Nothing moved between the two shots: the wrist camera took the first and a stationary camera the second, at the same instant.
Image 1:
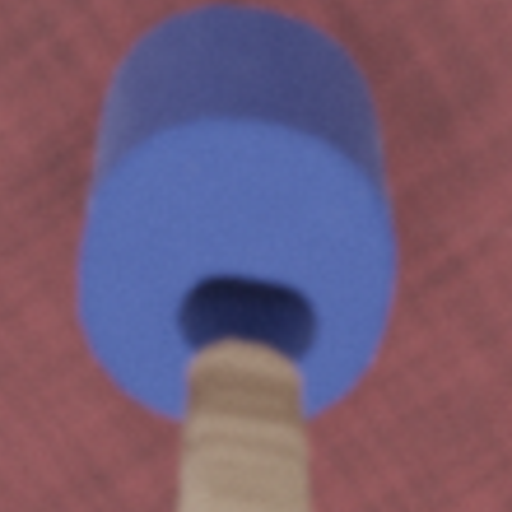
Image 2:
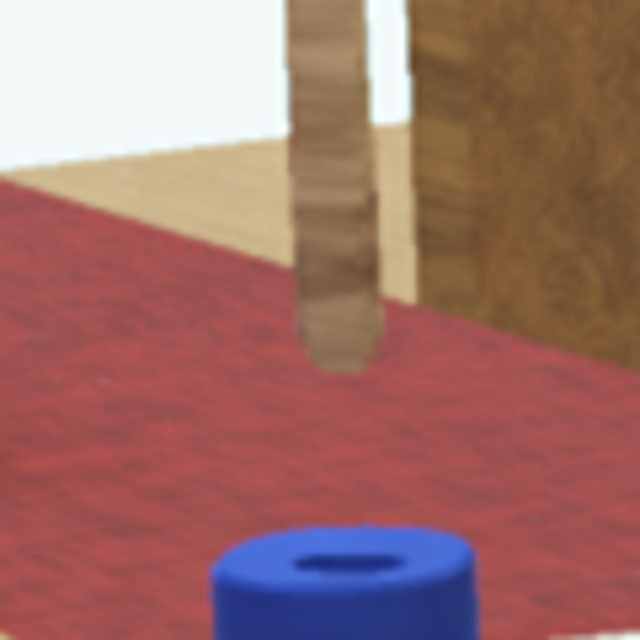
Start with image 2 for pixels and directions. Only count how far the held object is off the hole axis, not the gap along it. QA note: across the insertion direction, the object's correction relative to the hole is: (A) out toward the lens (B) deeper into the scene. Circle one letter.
A
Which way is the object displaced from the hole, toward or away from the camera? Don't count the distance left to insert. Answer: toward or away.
away
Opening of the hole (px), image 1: (248, 322)
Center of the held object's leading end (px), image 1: (244, 362)
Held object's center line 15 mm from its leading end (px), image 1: (244, 440)
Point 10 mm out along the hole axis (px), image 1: (248, 367)
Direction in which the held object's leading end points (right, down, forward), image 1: [-0.03, -0.55, 0.84]
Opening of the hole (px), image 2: (349, 563)
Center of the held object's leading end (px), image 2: (342, 369)
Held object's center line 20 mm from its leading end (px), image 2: (333, 185)
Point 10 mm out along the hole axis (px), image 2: (344, 472)
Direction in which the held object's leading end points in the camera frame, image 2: [0.01, 0.97, 0.25]
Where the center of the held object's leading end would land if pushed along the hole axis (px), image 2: (351, 552)
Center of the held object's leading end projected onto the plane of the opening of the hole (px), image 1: (244, 270)
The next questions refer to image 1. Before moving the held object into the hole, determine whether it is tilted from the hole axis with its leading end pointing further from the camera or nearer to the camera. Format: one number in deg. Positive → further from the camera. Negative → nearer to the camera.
0
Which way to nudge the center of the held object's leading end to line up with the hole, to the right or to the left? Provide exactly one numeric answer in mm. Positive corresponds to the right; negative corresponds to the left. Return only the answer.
0.3
